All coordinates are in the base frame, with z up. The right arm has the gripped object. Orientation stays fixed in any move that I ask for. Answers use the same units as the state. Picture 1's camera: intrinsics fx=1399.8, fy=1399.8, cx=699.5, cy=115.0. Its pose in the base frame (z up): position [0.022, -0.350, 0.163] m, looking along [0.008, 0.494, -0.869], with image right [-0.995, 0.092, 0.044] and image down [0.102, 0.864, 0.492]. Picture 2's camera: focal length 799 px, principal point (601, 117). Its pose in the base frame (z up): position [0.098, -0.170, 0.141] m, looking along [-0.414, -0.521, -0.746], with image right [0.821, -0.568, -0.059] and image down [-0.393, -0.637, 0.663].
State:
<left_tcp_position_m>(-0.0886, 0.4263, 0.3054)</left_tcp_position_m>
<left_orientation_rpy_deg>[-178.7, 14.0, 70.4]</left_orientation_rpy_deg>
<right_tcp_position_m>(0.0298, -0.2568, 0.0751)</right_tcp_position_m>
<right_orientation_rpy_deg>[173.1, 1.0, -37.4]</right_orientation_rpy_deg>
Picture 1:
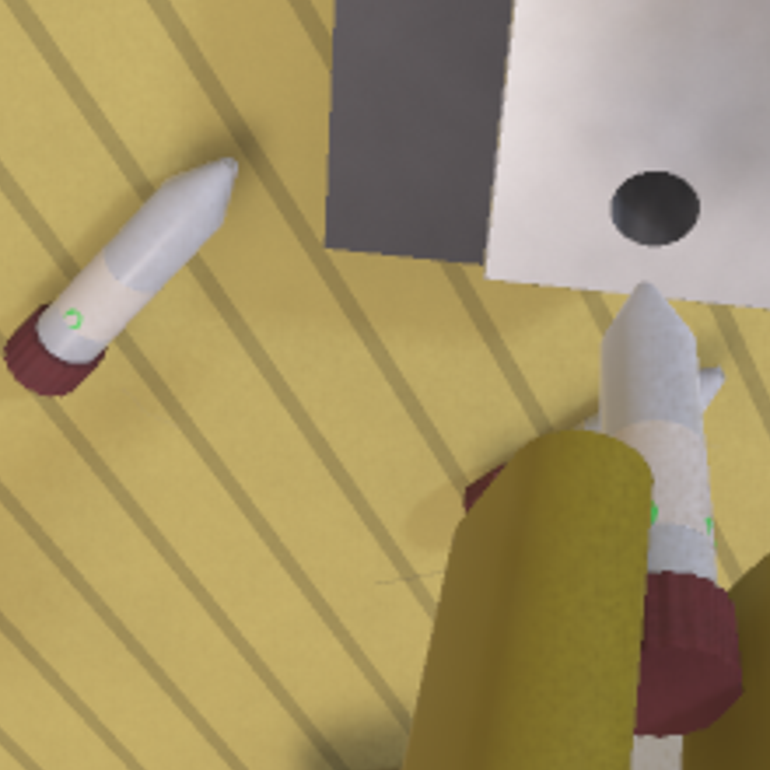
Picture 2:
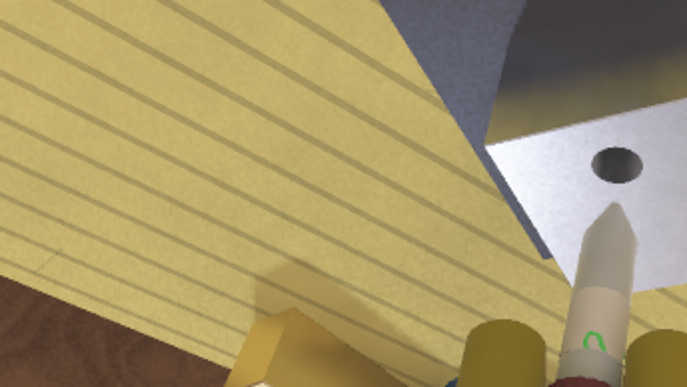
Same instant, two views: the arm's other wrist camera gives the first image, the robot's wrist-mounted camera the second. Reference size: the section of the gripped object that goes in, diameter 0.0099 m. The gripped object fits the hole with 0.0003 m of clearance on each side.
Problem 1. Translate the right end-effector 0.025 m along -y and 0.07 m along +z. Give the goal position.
(0.0298, -0.2818, 0.1451)
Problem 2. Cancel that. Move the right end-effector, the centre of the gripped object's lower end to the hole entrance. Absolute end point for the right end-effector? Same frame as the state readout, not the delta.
(0.0283, -0.2585, 0.0620)
